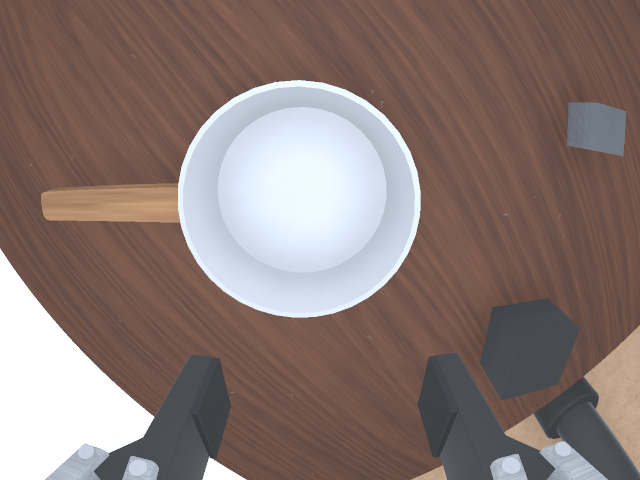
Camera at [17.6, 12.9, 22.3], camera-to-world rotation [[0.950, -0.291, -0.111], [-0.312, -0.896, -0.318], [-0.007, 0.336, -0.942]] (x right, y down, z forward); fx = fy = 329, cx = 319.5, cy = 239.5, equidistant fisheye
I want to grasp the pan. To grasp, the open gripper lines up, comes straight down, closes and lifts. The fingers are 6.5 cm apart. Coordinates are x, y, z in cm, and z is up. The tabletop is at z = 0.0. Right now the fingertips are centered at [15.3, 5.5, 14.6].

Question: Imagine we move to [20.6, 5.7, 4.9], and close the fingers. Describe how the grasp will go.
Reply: The fingers miss it, and close on air.

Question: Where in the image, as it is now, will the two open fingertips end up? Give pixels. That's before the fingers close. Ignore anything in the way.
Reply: [353, 234] and [461, 233]

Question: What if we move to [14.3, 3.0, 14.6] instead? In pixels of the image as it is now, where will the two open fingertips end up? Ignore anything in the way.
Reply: [234, 430] and [405, 429]

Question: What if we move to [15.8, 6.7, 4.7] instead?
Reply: [269, 241] and [381, 240]

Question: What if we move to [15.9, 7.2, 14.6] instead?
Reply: [216, 339] and [432, 338]

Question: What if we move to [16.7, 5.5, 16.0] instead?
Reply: [256, 407] and [475, 396]
